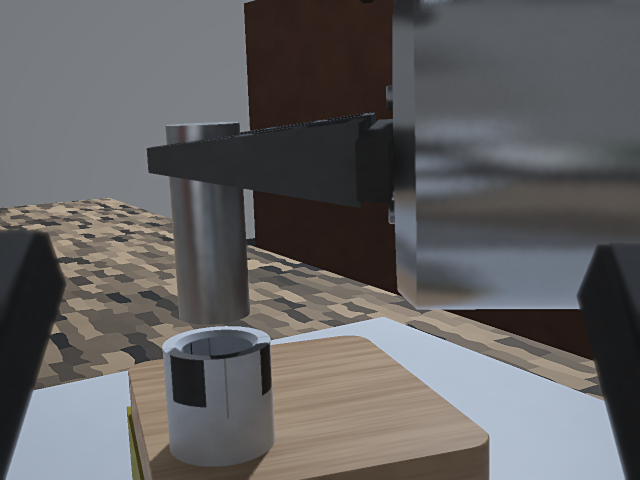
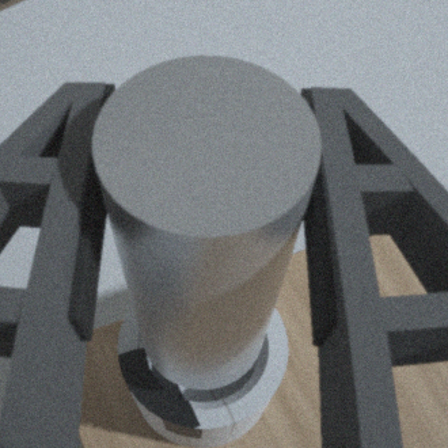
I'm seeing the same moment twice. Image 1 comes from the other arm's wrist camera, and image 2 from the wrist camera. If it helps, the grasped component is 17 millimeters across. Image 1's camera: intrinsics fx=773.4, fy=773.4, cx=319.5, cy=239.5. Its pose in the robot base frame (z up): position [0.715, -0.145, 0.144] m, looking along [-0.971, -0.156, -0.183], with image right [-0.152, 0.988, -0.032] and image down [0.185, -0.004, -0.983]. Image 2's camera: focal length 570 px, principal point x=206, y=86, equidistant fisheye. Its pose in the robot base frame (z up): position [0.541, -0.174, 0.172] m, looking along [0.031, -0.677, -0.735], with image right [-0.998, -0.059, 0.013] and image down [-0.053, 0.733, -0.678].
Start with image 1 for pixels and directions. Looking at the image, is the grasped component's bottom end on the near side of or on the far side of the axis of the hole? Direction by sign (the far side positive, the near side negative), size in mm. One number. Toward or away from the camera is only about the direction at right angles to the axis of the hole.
0
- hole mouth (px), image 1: x=216, y=341
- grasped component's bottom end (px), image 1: x=214, y=314
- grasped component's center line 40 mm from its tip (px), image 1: x=204, y=147
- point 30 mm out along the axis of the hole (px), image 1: x=209, y=219
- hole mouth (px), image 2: x=203, y=346
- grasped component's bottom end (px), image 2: x=202, y=332
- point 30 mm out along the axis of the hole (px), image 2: x=205, y=266
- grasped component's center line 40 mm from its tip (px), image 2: x=206, y=175
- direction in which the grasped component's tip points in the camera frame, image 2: [-0.01, 0.68, 0.73]
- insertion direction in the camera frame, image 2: [-0.01, 0.68, 0.74]
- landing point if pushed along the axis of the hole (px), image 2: x=202, y=346
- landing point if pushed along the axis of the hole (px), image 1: x=216, y=342
